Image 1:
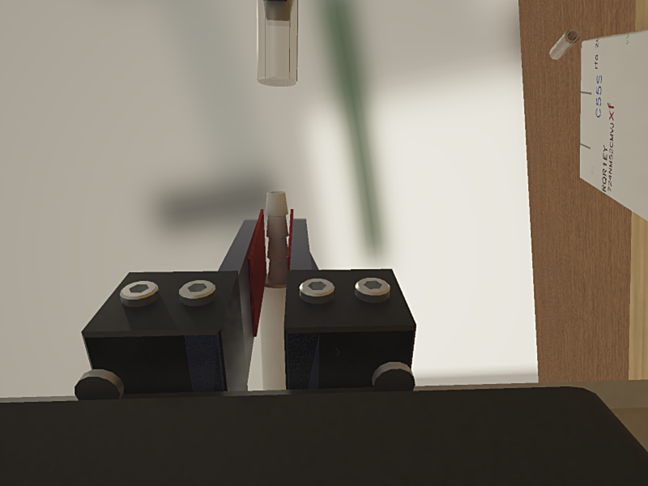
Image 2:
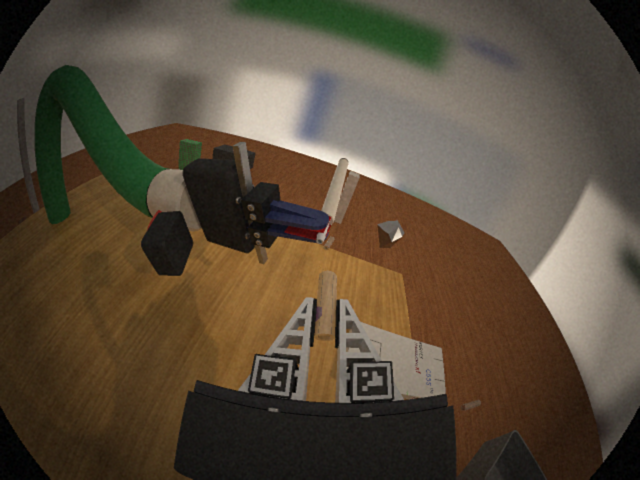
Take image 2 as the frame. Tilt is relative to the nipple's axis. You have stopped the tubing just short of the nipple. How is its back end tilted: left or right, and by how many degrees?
Right, 8°
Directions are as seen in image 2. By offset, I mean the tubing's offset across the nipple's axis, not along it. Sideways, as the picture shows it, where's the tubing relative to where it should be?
Too far right
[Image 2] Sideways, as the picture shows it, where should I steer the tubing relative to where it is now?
Further left
